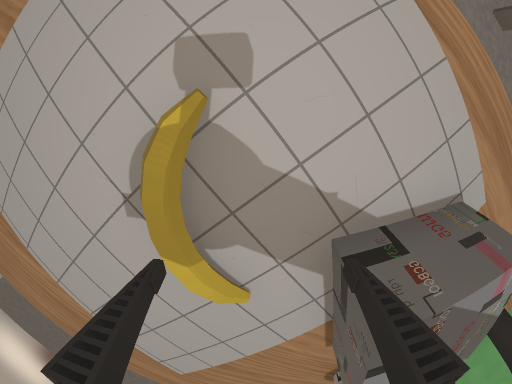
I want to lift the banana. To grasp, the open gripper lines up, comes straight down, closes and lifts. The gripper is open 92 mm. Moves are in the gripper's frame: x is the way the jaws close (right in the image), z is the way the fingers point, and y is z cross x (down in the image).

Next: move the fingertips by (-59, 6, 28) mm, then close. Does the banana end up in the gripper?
No

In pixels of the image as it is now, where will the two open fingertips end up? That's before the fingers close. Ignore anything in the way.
(104, 240) and (232, 246)

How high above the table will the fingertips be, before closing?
21 mm
